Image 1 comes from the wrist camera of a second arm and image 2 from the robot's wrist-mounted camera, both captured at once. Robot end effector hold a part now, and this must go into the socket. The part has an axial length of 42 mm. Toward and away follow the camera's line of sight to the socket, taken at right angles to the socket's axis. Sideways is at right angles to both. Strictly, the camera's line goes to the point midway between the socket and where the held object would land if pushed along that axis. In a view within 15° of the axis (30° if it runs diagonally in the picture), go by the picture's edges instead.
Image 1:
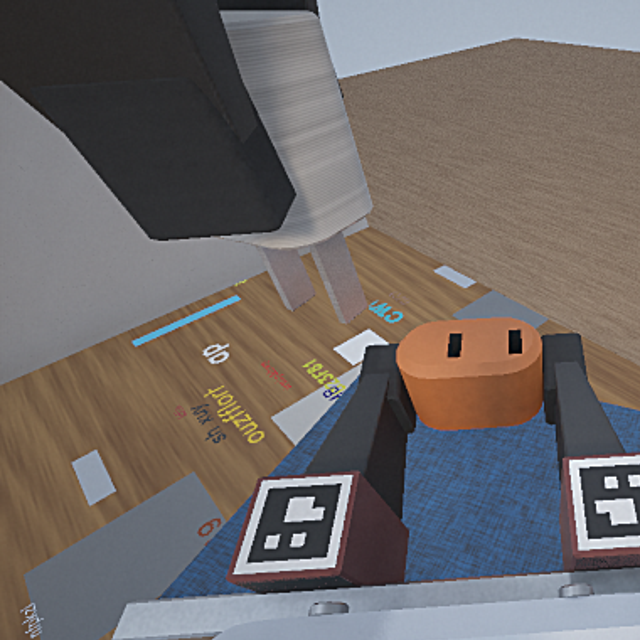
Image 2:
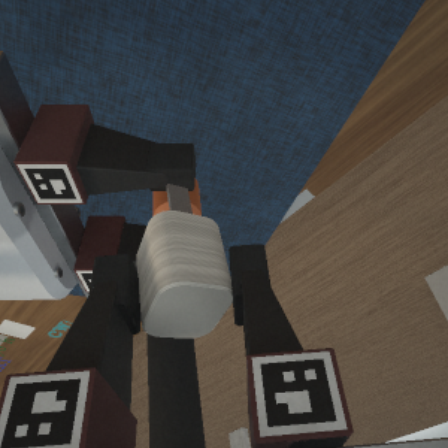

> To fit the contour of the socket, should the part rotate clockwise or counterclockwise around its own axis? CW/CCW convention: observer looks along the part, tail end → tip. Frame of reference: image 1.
counterclockwise
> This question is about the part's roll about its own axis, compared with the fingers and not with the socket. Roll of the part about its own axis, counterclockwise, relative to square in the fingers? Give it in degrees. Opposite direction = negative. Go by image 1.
-28
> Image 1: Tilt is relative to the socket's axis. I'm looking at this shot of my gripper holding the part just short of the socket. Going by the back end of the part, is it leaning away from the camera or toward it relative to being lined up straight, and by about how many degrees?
Away from the camera, 4°
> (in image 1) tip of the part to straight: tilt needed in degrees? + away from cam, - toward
+4°
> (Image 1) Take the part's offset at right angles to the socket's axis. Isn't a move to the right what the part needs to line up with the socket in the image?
Yes
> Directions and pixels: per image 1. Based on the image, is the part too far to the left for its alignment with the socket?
Yes
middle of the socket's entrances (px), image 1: [485, 343]
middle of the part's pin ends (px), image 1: [328, 309]
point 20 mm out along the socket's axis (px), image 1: [471, 257]
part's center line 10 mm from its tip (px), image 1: [307, 260]
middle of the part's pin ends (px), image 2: [170, 202]
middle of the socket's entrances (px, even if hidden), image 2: [178, 243]
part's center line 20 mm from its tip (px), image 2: [177, 250]
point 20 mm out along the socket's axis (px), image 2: [180, 283]
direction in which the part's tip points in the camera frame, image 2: [-0.20, -0.83, 0.52]
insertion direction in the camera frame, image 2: [-0.12, -0.84, 0.53]
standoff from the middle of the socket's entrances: 10.3 mm
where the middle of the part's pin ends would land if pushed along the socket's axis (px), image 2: [169, 181]
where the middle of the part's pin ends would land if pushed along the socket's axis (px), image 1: [347, 349]
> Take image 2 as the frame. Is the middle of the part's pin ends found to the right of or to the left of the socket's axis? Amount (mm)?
1.9 mm left
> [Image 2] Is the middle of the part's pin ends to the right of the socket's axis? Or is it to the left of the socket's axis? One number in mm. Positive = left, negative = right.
+1.9
